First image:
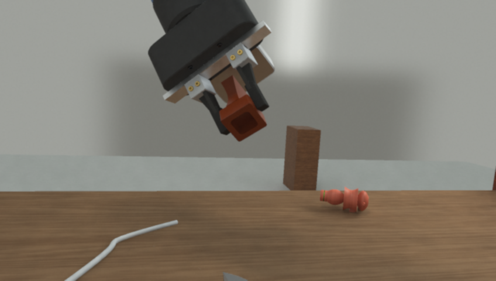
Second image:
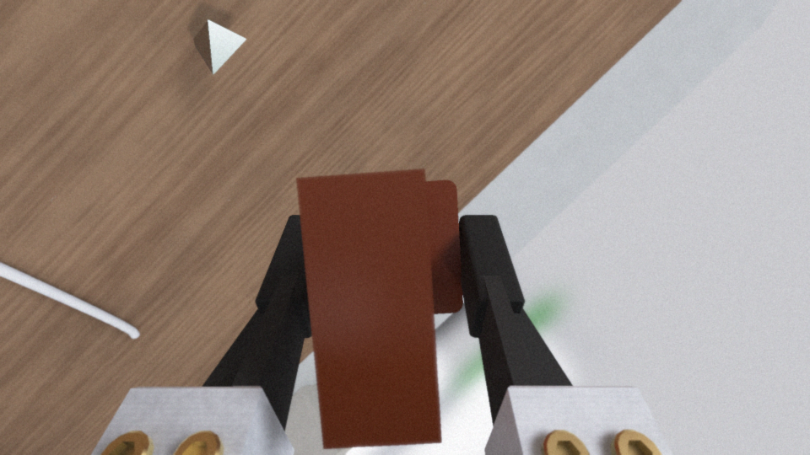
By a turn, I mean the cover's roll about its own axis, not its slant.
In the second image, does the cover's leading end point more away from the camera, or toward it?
Away
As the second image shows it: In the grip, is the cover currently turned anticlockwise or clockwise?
Anticlockwise
